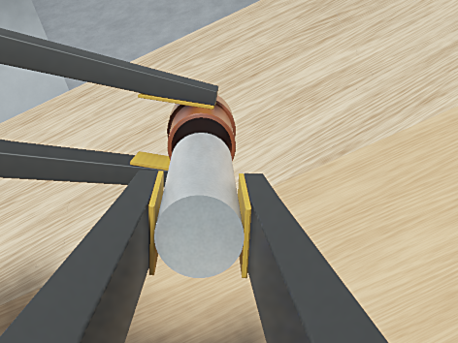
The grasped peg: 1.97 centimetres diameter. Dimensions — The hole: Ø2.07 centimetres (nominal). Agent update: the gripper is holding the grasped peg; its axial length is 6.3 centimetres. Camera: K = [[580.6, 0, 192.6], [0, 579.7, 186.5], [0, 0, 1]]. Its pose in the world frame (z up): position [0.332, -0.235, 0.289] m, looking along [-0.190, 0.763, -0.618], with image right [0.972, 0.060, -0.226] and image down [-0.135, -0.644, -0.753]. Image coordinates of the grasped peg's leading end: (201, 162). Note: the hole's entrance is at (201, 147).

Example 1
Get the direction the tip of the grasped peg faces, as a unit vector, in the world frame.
[-0.12, 0.92, -0.37]
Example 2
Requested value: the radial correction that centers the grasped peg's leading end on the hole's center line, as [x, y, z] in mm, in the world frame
[0.5, 0.9, 2.0]
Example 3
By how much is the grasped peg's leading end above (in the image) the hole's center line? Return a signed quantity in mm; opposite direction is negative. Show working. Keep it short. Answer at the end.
Tip at (201, 162), hole at (201, 147)
Gap along the axis ≈ 11.7 mm
Pushed straight in, it lands at (201, 153)
Its miss has a component of 6.5 px toward the bottom of the picture
Scale that way ≈ 2.85 px/mm
Offset = 6.5 / 2.85 = 2.3 mm
Answer: -2.3
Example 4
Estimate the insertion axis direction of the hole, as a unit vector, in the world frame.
[-0.13, 0.92, -0.37]
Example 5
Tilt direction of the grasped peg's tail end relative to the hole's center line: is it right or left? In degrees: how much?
left, 1°
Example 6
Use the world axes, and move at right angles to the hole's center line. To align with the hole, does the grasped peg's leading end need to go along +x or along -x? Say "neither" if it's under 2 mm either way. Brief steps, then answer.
Move right ≈ 0.1 mm, along [0.97, 0.05, -0.22]
Move toward the bottom of the picture ≈ -2.3 mm, along [-0.19, -0.39, -0.90]
x: 0.1 × 0.97 + -2.3 × -0.19 = 0.5 mm
Answer: neither
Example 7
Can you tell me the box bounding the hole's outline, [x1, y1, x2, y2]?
[171, 117, 231, 176]
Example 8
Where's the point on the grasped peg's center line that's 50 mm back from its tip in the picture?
(199, 217)
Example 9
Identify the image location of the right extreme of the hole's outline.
(231, 147)
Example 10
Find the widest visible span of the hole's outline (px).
61 px
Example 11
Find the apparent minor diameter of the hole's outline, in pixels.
59 px
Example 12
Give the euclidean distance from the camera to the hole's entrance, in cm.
19.8 cm
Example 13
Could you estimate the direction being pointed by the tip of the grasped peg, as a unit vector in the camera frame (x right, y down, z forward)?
[0.02, -0.30, 0.95]
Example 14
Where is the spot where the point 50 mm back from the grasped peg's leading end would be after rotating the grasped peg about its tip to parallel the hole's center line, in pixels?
(201, 215)
